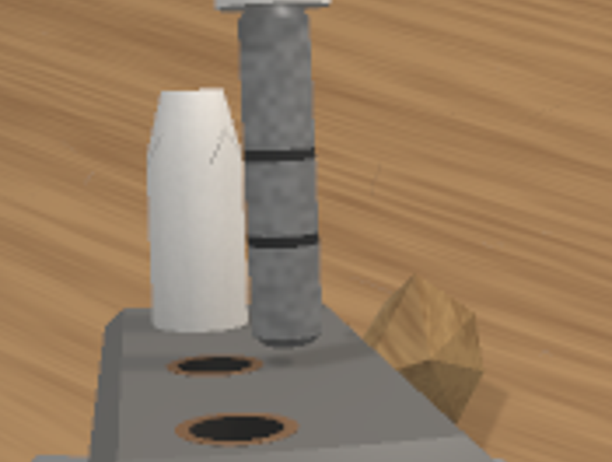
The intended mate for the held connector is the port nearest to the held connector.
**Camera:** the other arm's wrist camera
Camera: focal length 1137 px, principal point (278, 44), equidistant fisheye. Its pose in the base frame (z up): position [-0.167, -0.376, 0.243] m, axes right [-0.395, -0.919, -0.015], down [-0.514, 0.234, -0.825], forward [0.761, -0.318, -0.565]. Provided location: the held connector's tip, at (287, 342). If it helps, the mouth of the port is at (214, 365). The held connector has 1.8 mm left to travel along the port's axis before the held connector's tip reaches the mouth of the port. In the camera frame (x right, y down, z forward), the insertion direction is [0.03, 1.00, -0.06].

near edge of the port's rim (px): (213, 374)
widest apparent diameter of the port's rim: 76 px
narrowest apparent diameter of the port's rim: 16 px
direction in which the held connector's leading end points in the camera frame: [0.04, 1.00, -0.05]
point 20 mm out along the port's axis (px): (206, 143)
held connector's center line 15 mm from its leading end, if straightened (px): (282, 176)
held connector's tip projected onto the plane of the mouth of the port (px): (288, 362)

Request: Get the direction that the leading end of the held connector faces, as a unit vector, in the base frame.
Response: [-0.57, 0.21, -0.80]

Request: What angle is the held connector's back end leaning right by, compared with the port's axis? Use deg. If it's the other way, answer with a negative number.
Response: -1

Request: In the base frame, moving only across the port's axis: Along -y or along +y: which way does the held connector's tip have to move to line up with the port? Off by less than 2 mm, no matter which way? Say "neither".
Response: +y

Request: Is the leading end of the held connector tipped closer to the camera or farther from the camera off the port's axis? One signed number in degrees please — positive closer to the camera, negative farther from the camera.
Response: -1

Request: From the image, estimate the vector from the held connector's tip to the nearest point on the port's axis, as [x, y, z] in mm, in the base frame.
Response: [2.1, 6.2, 0.2]
